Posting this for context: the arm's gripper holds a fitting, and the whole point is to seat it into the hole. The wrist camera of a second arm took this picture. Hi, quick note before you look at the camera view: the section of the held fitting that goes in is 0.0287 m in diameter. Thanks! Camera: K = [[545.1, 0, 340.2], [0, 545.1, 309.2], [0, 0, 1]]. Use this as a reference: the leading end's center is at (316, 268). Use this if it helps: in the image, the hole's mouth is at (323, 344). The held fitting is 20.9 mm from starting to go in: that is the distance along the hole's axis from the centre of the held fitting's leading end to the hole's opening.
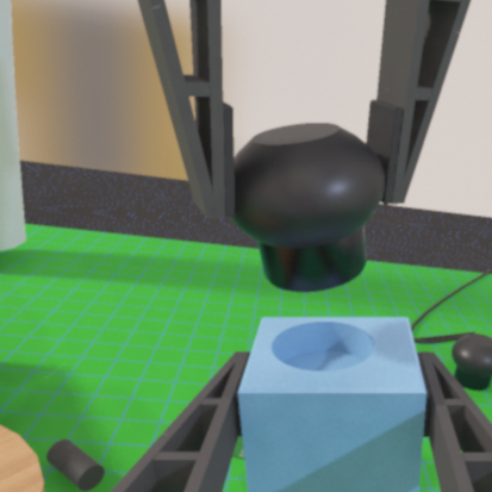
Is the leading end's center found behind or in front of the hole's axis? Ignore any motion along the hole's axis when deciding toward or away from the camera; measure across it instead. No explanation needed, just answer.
Behind
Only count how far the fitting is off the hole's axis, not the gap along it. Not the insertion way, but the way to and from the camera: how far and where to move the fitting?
5.4 mm closer to the camera
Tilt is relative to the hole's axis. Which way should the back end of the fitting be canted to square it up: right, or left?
It should be canted right.
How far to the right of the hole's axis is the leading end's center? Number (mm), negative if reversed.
-1.6
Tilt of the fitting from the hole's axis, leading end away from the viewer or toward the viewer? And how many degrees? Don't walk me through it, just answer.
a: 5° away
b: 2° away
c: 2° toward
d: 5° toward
a
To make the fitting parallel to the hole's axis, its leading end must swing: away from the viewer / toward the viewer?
Toward
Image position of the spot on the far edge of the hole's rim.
(322, 321)
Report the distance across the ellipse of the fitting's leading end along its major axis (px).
98 px
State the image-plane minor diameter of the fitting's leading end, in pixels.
42 px
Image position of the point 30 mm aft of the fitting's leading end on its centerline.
(299, 160)
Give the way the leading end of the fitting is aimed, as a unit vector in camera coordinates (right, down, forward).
[0.11, 0.86, 0.50]
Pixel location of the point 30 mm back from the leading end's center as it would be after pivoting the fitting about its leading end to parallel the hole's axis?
(313, 157)
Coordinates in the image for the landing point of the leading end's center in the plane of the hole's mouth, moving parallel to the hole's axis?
(317, 335)
